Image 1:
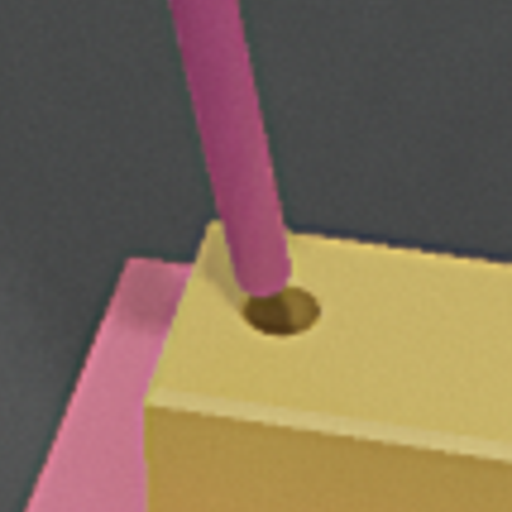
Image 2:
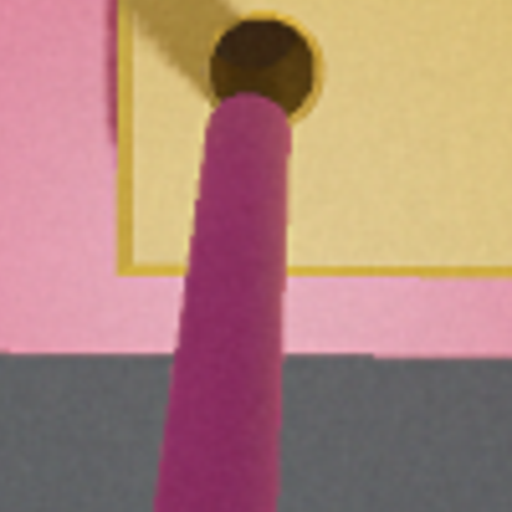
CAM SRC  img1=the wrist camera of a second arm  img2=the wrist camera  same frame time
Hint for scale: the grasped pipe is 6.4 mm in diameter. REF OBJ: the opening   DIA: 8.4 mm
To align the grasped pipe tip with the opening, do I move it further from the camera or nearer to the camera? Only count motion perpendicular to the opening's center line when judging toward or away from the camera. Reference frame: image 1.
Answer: further

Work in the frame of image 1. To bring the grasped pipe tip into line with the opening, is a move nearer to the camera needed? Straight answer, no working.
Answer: no

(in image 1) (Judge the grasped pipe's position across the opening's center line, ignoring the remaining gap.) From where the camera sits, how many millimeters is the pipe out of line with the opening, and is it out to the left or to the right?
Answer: 2 mm, to the left

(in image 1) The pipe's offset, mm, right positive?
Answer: -2 mm

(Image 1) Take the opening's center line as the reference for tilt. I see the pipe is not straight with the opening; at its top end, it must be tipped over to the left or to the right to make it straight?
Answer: It must be tipped to the right.

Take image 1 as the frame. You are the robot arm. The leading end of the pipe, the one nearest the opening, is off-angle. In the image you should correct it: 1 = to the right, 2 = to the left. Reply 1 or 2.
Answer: 2

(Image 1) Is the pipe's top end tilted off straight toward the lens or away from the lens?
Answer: Toward the lens, 12 degrees.

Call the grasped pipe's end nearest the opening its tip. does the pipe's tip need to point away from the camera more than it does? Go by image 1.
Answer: no
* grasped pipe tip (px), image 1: (263, 271)
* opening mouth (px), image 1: (282, 305)
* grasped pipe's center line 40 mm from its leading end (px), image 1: (209, 32)
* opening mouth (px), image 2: (262, 72)
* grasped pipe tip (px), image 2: (248, 133)
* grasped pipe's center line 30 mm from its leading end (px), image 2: (227, 376)
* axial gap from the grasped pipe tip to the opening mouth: 7 mm
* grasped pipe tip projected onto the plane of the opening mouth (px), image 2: (244, 109)
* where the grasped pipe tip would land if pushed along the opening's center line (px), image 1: (263, 322)
